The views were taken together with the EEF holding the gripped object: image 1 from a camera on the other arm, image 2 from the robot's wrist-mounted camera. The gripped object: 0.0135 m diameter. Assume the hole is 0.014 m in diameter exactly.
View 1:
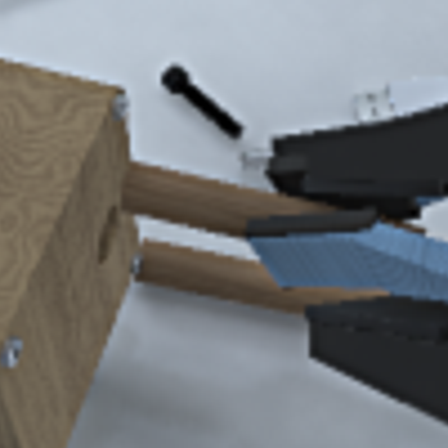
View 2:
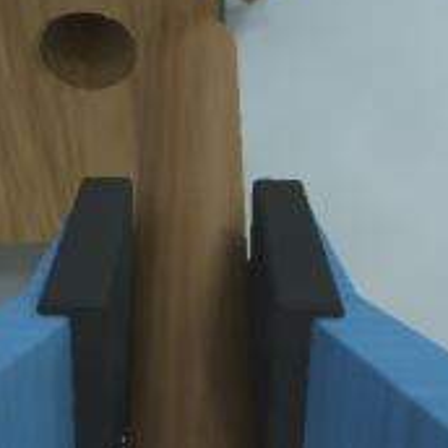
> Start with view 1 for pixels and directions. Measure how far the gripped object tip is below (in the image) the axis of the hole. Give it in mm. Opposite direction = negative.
-12.9
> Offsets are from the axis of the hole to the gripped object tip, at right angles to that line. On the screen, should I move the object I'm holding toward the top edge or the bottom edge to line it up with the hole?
bottom
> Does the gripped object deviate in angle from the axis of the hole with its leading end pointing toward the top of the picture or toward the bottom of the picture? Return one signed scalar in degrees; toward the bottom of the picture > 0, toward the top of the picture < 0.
+1
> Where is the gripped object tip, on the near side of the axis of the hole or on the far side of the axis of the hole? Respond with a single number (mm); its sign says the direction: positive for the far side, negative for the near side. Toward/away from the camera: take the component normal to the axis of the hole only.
+6.7
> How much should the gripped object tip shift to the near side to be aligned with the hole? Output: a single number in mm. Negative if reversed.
+6.7
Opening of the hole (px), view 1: [108, 234]
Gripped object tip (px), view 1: [128, 186]
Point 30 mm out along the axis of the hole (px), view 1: [223, 263]
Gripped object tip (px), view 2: [189, 52]
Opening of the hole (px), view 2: [88, 56]
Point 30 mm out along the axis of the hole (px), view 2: [69, 212]
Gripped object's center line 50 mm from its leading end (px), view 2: [190, 341]
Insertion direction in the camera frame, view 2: [0.00, -0.78, 0.62]
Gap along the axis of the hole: 0.3 mm
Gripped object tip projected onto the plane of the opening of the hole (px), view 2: [189, 51]
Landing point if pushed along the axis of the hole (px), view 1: [127, 186]
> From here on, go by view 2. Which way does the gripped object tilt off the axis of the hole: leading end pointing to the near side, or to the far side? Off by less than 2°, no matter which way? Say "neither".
neither
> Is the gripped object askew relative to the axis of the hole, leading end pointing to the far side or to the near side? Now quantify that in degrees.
Far side, 1°
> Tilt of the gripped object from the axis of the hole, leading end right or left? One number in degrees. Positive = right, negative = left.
-1
